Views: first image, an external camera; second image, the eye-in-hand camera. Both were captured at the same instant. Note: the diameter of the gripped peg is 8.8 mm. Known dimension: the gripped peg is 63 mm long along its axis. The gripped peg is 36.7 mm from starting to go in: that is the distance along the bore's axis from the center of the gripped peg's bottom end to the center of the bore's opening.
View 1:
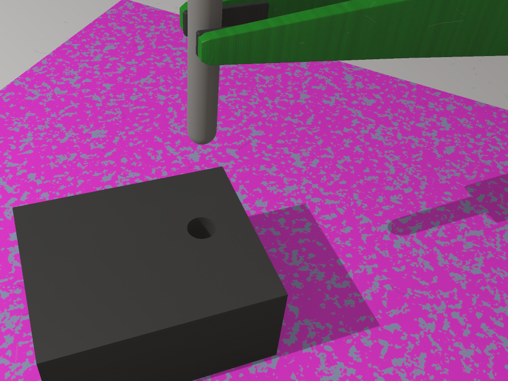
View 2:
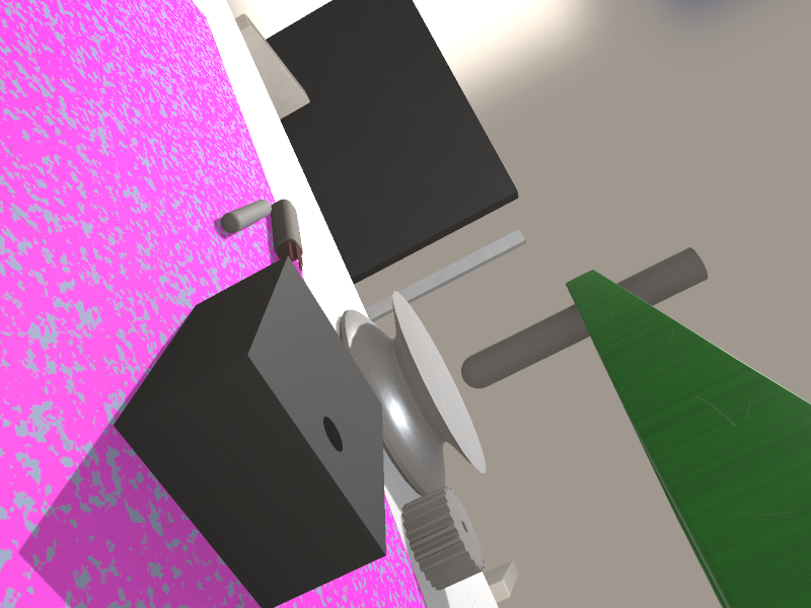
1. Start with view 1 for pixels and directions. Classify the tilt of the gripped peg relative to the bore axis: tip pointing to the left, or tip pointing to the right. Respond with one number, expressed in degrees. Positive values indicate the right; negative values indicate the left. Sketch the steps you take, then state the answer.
Tip at [201, 141]
30 mm back along its center line: [203, 55]
If it were straight, that would be at [203, 55]
The difference has a component of 0.0 px to the right
At about 3.7 px/mm, that's 0.0 / 3.7 = 0.0 mm
Its tail end leans asin(0.0 / 30) = 0° that way
So: 0

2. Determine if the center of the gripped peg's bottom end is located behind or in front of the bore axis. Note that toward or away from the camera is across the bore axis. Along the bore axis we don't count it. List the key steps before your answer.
View 1: tip at [201, 141], bore at [201, 227]
View 2: tip at [463, 378], bore at [333, 434]
Let g be the gap along the axis, d the offset away from view 1's camera, and s the offset to the right in view 1
s ≈ -0.8 mm
In view 1 it looks 26.4 mm out along the axis: 0.68 g + 0.74 d = 26.4
In view 2 it looks 35.3 mm out along the axis: 0.95 g + 0.04 d - 0.3 s = 35.3
Solving: g = 36.8 mm, d = 1.8 mm
So: Behind
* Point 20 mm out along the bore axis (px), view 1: [202, 185]
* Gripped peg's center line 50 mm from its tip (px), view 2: [646, 288]
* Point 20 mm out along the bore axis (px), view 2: [401, 400]
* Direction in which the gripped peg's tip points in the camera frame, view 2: [-0.88, 0.45, 0.13]
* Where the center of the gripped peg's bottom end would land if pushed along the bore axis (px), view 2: [337, 440]
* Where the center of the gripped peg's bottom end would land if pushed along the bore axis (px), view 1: [199, 223]

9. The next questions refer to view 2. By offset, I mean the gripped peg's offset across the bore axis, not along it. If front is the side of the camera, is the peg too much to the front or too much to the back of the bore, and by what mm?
Too much to the back, 1.1 mm.

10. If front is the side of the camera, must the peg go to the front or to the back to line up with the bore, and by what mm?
To the front, 1.1 mm.
